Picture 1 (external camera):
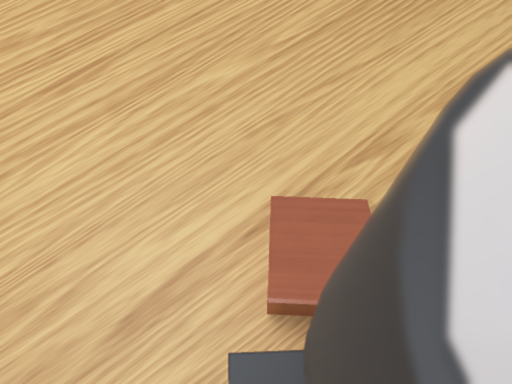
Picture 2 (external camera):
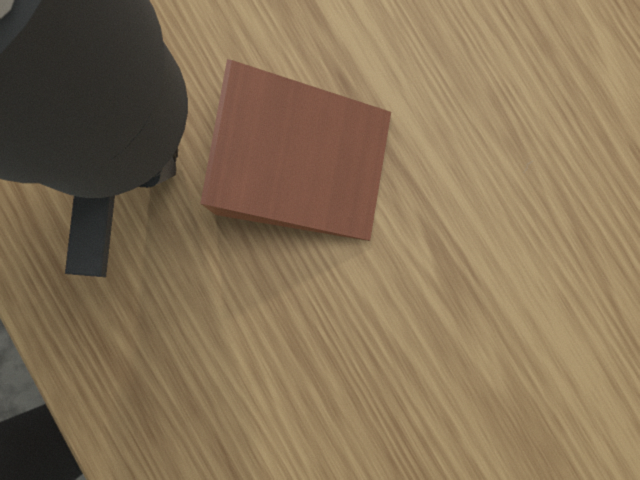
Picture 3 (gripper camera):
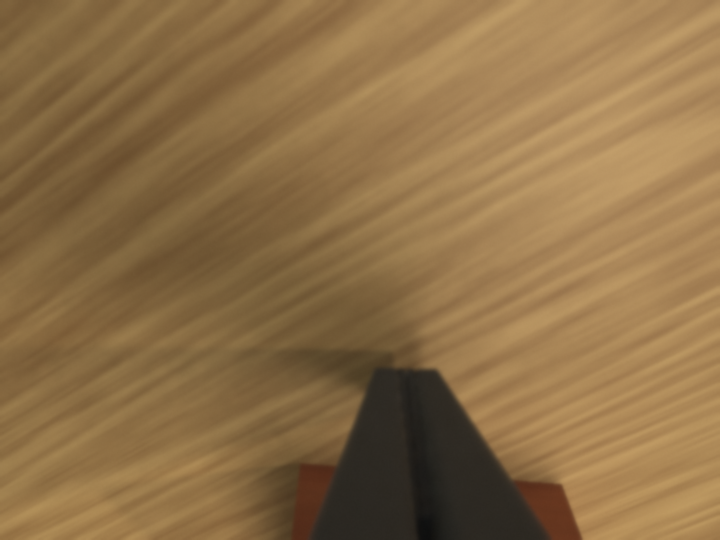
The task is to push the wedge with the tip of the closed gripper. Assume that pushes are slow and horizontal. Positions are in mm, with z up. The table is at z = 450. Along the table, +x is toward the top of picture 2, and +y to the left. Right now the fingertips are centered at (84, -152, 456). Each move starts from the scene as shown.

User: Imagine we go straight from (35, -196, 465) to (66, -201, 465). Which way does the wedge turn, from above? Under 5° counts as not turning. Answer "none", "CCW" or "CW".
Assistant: none

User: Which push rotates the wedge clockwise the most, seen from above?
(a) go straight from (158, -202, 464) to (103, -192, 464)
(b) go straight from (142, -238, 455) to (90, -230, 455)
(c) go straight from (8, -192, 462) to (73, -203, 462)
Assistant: (b)

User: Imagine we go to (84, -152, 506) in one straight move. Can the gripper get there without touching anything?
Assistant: Yes.

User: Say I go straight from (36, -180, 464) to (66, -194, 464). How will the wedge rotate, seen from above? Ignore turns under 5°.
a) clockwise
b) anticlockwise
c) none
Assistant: c

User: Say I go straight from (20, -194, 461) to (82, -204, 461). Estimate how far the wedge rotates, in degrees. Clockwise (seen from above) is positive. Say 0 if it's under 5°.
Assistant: 0
